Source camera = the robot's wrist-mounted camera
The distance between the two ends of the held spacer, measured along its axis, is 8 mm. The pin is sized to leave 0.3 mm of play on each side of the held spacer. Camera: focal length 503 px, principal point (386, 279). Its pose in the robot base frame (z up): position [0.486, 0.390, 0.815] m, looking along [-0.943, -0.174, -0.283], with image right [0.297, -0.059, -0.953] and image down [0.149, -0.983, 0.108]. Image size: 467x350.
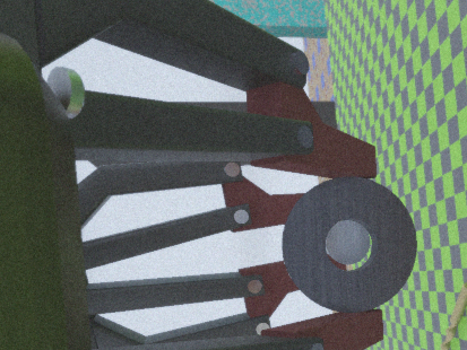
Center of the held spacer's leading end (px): (347, 245)
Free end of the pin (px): (348, 242)
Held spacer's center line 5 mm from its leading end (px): (350, 245)
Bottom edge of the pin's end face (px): (348, 264)
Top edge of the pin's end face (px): (348, 220)
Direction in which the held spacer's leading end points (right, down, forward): [-0.23, -0.06, 0.97]
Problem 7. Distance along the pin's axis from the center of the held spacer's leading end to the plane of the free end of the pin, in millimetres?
Can't tell exactly from nearly end-on: roughly 2 to 18 mm. A look from the side would help.
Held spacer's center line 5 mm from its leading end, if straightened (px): (350, 247)
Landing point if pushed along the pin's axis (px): (341, 242)
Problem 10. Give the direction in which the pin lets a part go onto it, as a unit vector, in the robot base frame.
[-1.00, 0.00, -0.07]
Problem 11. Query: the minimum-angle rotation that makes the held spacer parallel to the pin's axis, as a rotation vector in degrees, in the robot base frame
[0, -1, -5]
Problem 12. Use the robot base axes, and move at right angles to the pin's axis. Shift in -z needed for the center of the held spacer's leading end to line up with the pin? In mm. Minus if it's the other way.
2
